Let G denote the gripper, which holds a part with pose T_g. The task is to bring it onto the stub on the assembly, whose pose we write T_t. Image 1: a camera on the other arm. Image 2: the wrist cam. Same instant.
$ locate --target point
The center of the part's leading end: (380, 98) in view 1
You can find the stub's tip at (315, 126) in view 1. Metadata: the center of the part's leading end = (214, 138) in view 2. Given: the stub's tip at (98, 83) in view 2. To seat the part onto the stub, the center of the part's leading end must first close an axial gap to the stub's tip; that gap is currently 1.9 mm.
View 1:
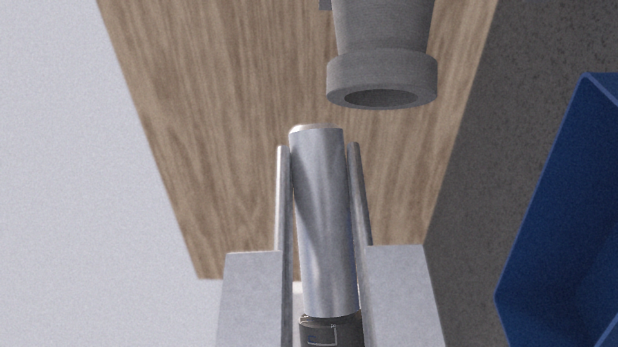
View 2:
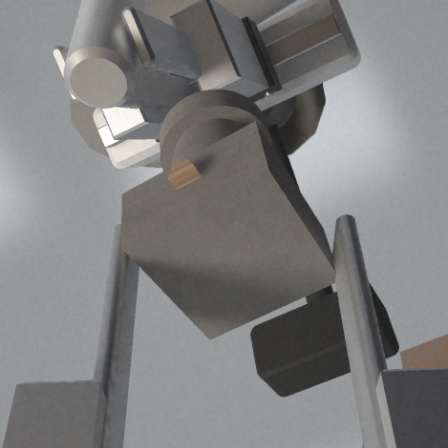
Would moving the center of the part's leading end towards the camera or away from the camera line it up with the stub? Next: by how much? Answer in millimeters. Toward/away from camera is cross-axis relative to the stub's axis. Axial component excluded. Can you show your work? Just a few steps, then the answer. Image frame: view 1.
View 1: leading end at (380, 98), stub at (315, 126)
View 2: leading end at (214, 138), stub at (98, 83)
Let g be the gap along the axis, d the offset away from view 1's camera, and s the offset to the right in view 1
s ≈ 20.3 mm
In view 1 it looks 5.9 mm out along the axis: 0.99 g - 0.14 d + 0.01 s = 5.9
In view 2 it looks 32.8 mm across the axis (right is positive): -0.65 d + 0.76 s = 32.8
Solving: g = 2.0 mm, d = -26.7 mm
So: Away, 26.7 mm
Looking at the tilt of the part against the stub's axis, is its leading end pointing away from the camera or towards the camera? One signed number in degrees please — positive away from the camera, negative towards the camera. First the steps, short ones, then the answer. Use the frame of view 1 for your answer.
Leading end at (380, 98)
20 mm back along its center line: (381, 27)
If it were straight, that would be at (373, 26)
The difference has a component of 1.2 px away from the camera
At about 1.31 px/mm, that's 1.2 / 1.31 = 0.9 mm
Its tail end leans asin(0.9 / 20) = 3° that way, so its leading end points towards the camera
So: -3
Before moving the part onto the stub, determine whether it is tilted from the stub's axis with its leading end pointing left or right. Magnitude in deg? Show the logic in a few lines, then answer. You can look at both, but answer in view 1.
Leading end at (380, 98)
20 mm back along its center line: (381, 27)
If it were straight, that would be at (373, 26)
The difference has a component of 8.4 px right
At about 3.69 px/mm, that's 8.4 / 3.69 = 2.3 mm
Its tail end leans asin(2.3 / 20) = 7° that way, so its leading end points left
So: Left, 7°
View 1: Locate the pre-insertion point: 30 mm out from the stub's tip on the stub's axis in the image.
(307, 38)
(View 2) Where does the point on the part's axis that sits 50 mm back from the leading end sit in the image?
(235, 262)
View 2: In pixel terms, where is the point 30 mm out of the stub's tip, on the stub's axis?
(84, 157)
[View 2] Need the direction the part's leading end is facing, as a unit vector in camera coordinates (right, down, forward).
[-0.10, -0.67, 0.73]
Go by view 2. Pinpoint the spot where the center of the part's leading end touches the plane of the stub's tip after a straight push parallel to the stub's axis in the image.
(214, 133)
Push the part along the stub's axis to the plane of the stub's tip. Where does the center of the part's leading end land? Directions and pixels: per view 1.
(381, 105)
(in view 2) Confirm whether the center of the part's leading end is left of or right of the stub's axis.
Right
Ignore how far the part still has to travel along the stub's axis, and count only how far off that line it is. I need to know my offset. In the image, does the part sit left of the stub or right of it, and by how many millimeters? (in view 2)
Right of it, 31.3 mm
